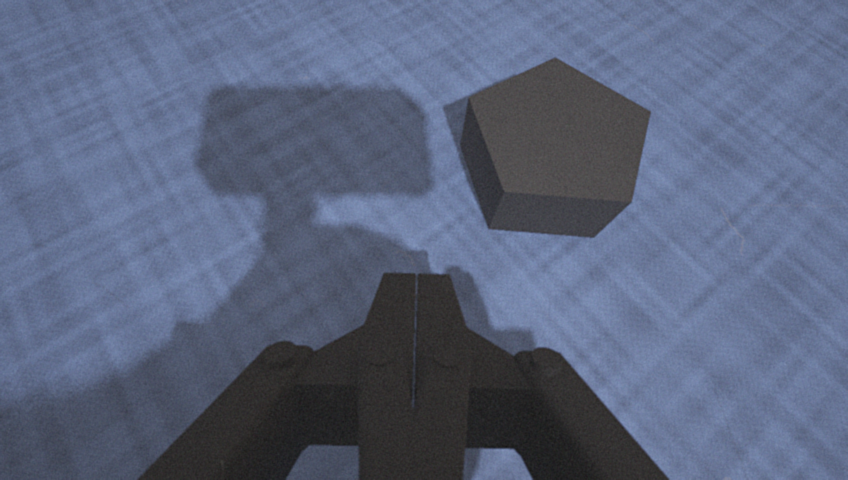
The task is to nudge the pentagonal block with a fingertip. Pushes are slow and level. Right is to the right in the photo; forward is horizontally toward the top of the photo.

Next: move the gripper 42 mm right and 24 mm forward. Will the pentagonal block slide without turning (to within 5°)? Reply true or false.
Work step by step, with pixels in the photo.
The push goes from (416, 299) to (580, 209).
In the photo, it goes mostly right.
The center of mass is at (548, 152). Projected to the push's height, it's at (550, 148).
The push's line passes below the center of mass.
Pushing right, below the center of mass, turns it counterclockwise.
Answer: false

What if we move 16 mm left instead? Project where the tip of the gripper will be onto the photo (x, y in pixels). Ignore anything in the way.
(348, 298)

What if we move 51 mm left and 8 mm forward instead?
(198, 264)

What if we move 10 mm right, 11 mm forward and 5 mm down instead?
(455, 262)
